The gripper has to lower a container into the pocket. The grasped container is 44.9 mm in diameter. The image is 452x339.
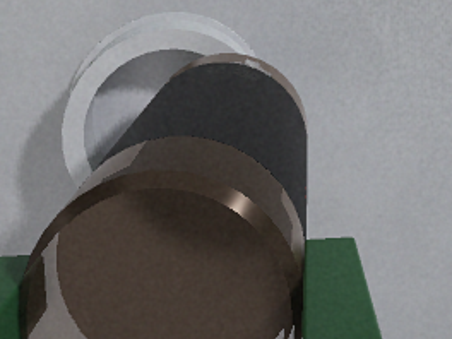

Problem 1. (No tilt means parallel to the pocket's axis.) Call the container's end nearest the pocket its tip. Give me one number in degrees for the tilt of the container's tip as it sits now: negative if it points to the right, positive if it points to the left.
-10°
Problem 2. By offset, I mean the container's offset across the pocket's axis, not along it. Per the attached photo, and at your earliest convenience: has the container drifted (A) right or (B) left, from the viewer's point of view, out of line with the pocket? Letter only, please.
A
